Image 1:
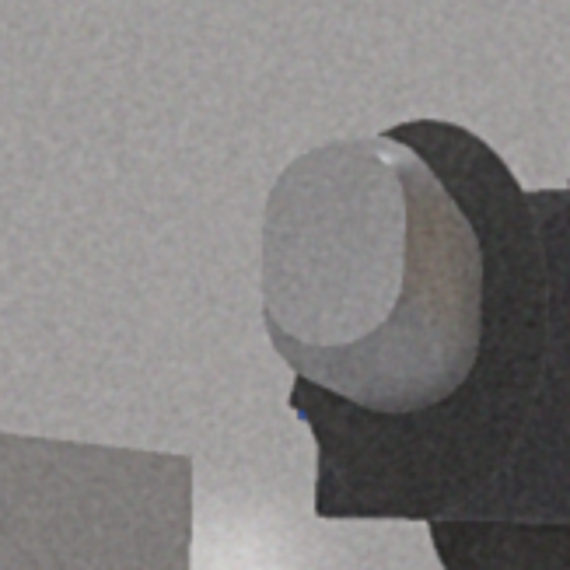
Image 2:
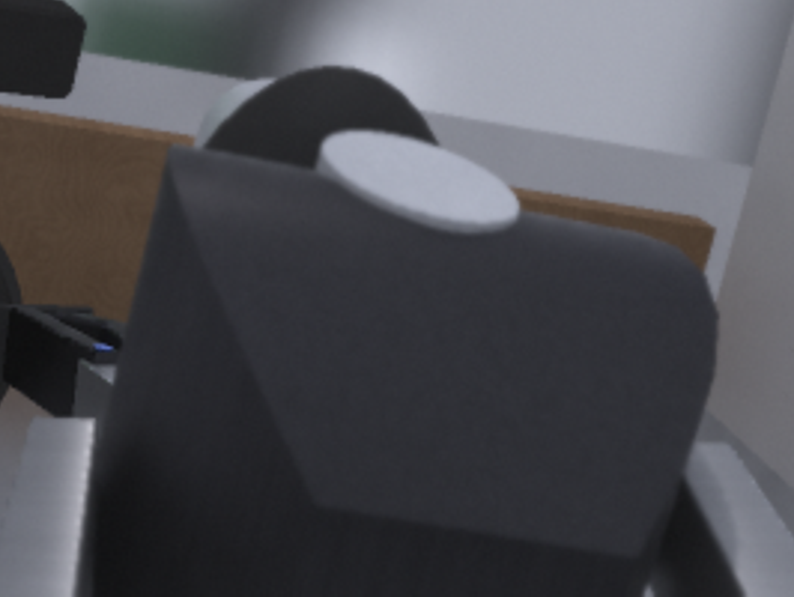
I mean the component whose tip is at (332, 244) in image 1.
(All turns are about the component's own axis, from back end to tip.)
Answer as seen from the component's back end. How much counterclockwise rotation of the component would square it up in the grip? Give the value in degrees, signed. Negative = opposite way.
+11
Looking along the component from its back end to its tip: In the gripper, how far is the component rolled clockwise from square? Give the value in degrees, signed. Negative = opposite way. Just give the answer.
+11
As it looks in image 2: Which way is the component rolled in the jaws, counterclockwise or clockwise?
clockwise
